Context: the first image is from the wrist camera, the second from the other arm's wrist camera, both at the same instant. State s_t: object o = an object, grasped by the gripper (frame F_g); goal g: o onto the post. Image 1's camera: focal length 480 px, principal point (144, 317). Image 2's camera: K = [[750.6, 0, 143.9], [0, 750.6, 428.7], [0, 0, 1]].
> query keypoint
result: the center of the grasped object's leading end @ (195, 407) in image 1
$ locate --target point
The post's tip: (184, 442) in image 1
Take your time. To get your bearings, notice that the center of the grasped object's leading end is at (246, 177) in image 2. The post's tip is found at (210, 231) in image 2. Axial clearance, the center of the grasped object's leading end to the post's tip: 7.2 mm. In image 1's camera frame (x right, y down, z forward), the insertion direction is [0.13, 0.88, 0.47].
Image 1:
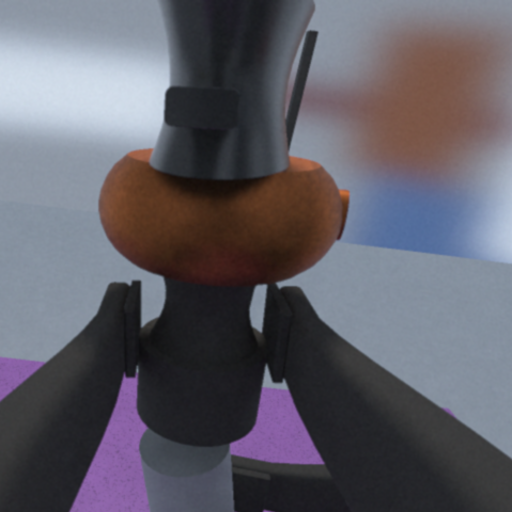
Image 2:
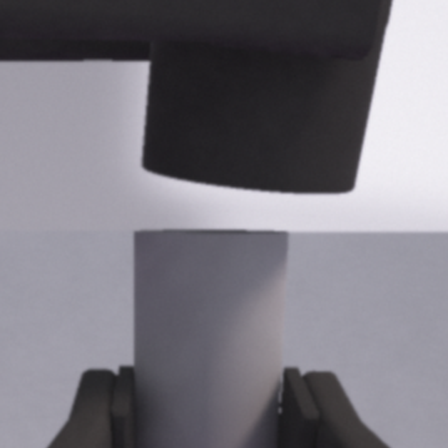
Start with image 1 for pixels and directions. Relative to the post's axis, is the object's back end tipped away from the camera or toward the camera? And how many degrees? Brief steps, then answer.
If it were straight, the object would be seen about 51° from end-on
It's seen about 55° from end-on
Its back end leans 55 - 51 = 4° away from the camera, so its leading end points toward the camera
=> Away, 4 deg
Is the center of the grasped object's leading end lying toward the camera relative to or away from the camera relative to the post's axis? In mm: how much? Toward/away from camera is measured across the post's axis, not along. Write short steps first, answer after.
Image 1: leading end at (195, 407), post at (184, 442)
Image 2: leading end at (246, 177), post at (210, 231)
Let g be the gap along the axis, d the offset away from image 1's camera, and s the offset to the right in image 1
s ≈ 3.8 mm
In image 1 it looks 7.9 mm out along the axis: 0.73 g + 0.68 d - 0.01 s = 7.9
In image 2 it looks 4.8 mm across the axis (right is positive): 0.96 d + 0.29 s = 4.8
Solving: g = 7.3 mm, d = 3.9 mm
=> Away, 3.9 mm
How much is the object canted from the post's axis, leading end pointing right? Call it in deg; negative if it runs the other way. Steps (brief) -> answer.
Leading end at (195, 407)
50 mm back along its center line: (217, 201)
If it were straight, that would be at (176, 206)
The difference has a component of 42.1 px right
At about 5.09 px/mm, that's 42.1 / 5.09 = 8.3 mm
Its back end leans asin(8.3 / 50) = 10° that way, so its leading end points left
=> -10
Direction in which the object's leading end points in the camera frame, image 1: [-0.04, 0.91, 0.42]
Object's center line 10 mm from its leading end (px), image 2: (257, 98)
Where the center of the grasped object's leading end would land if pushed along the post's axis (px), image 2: (244, 231)
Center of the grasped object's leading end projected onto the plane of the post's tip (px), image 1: (198, 430)
